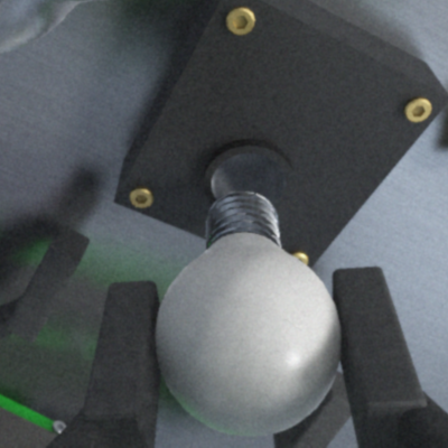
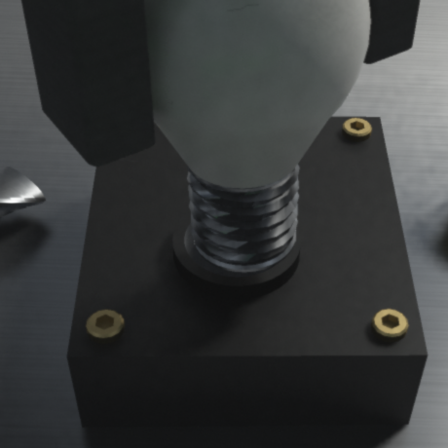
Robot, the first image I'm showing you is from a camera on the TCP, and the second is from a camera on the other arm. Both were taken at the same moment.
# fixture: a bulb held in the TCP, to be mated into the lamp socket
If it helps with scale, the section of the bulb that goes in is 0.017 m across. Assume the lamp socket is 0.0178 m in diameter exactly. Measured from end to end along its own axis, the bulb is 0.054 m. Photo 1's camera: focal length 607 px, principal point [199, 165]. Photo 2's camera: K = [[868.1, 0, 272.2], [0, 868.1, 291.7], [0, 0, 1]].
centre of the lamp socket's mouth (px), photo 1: [248, 184]
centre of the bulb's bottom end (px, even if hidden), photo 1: [241, 218]
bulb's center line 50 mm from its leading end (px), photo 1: [250, 392]
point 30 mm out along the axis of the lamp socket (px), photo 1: [255, 271]
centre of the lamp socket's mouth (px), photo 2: [236, 239]
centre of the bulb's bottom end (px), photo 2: [244, 239]
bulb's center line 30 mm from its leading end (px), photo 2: [240, 74]
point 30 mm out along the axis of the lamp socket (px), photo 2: [238, 90]
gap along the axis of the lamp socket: 5.7 mm
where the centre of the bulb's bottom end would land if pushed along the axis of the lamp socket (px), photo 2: [244, 264]
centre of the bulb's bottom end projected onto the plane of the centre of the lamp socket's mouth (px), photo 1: [240, 203]
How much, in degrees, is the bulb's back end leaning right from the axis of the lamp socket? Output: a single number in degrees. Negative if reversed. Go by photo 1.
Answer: 0
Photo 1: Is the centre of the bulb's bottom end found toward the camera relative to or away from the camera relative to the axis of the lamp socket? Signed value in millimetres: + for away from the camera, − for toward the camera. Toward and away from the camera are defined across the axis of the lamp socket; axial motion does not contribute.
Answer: 5.7
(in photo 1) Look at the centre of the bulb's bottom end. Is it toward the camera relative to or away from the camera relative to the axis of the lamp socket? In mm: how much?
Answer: away, 5.7 mm
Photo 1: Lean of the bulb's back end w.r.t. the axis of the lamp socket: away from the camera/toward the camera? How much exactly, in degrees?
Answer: toward, 3 degrees
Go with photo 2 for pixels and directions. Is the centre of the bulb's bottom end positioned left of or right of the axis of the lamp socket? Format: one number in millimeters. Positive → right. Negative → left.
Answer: 1.3
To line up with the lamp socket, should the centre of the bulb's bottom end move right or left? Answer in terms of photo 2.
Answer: left
